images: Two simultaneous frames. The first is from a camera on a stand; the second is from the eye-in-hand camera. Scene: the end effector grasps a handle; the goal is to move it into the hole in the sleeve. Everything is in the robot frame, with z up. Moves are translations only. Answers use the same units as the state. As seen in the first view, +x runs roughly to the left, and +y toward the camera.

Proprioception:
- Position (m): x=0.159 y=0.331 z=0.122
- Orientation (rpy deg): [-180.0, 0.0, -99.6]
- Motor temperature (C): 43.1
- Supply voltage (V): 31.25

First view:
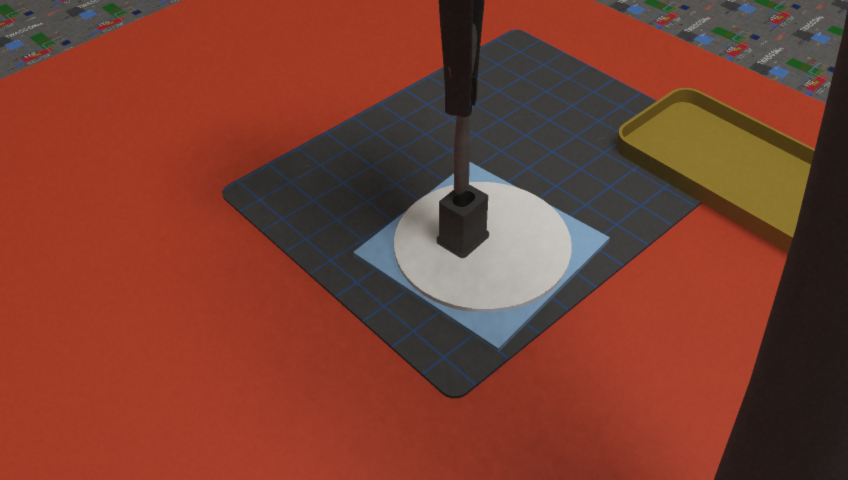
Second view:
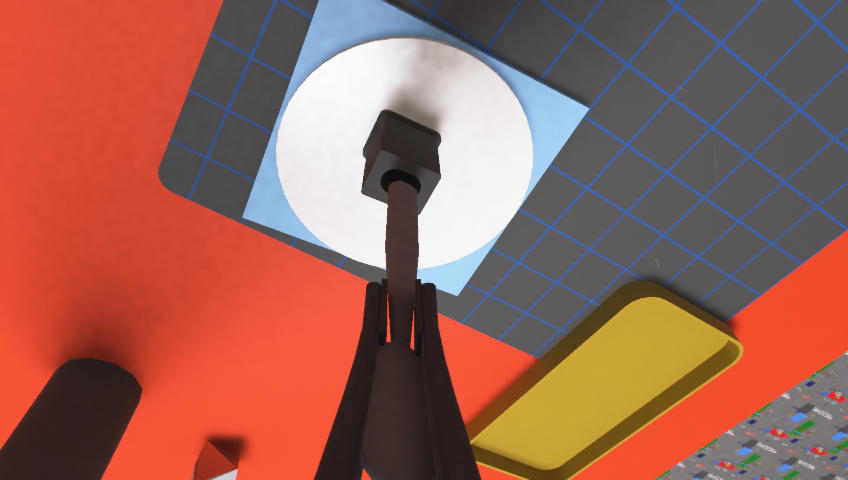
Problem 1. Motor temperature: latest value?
43.1 C
